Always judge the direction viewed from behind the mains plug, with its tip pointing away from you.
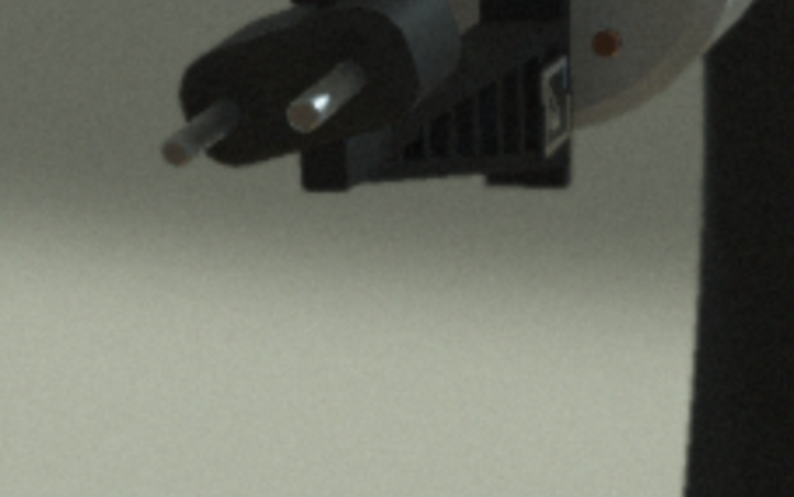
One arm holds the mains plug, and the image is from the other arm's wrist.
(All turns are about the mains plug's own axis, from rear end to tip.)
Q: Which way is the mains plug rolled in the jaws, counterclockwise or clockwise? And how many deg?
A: 16° clockwise
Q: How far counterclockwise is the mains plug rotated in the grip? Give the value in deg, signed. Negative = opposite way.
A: -16
